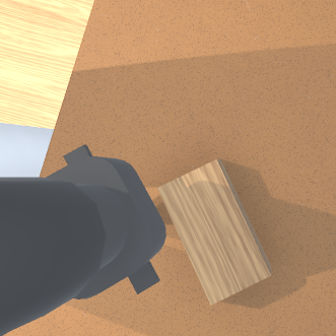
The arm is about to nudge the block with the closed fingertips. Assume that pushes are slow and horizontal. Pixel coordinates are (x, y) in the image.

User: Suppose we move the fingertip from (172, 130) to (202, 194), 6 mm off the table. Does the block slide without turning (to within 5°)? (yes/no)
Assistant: yes
